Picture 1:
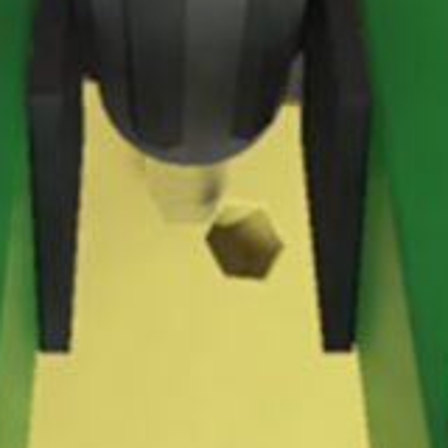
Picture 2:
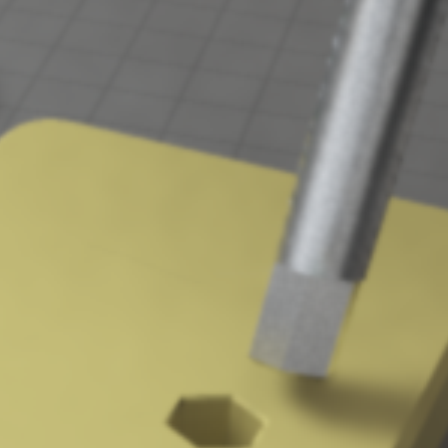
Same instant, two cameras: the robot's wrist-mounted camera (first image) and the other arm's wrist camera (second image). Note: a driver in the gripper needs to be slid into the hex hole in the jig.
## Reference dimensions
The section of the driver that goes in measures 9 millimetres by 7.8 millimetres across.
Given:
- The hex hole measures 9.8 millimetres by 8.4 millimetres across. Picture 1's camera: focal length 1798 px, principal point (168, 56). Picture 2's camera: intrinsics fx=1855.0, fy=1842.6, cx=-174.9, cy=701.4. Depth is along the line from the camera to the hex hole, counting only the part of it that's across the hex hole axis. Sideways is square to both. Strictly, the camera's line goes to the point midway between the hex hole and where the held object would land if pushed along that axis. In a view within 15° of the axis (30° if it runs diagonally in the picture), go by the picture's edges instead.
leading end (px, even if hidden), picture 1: (187, 190)
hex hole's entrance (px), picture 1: (244, 240)
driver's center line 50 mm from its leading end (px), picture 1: (193, 42)
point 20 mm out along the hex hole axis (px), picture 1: (320, 201)
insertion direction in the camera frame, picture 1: [-0.35, 0.29, 0.89]
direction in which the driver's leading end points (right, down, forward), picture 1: [0.00, 0.32, 0.95]
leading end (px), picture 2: (290, 367)
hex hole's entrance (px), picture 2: (216, 421)
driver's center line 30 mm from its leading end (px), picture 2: (381, 55)
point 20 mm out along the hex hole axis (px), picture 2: (248, 240)
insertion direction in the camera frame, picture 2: [0.00, 0.72, 0.70]
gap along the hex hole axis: 2.8 mm
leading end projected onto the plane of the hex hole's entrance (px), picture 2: (285, 391)
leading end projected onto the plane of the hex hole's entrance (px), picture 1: (178, 196)
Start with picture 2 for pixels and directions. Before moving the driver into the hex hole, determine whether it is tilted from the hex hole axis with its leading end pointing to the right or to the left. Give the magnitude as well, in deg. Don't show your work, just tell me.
left, 5°
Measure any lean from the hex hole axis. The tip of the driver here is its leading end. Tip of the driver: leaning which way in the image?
Left
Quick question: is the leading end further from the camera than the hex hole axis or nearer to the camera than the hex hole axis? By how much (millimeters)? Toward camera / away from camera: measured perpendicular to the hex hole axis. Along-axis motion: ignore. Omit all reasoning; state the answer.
further, 7.0 mm
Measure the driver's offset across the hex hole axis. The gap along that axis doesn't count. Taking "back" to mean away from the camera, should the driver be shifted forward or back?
forward
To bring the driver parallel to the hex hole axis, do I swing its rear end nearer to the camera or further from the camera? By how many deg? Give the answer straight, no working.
nearer, 20°
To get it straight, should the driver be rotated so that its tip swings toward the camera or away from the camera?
Away from the camera
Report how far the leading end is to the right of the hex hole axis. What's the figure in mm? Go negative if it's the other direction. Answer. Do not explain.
6.0
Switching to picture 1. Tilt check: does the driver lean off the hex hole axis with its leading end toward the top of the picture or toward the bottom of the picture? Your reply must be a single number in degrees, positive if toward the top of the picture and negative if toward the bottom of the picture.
-11
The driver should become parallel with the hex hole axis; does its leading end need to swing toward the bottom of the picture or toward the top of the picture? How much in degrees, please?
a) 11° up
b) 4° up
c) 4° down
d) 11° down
a
